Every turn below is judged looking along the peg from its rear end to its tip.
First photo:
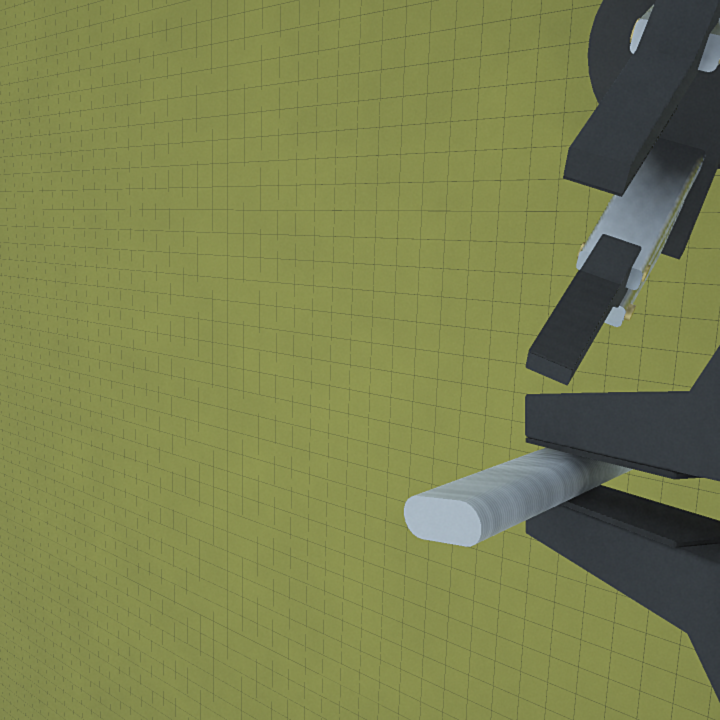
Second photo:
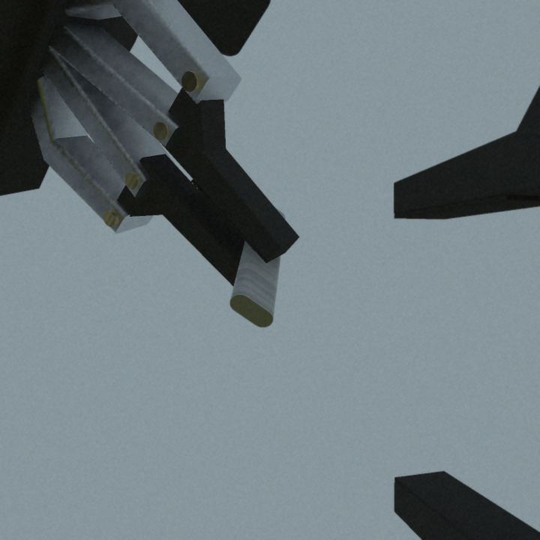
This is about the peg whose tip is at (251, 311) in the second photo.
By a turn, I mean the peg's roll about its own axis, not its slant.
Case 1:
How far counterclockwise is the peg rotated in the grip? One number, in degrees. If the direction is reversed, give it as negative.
4
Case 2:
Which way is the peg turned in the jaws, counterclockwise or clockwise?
Counterclockwise
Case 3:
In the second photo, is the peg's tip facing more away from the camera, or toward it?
Toward
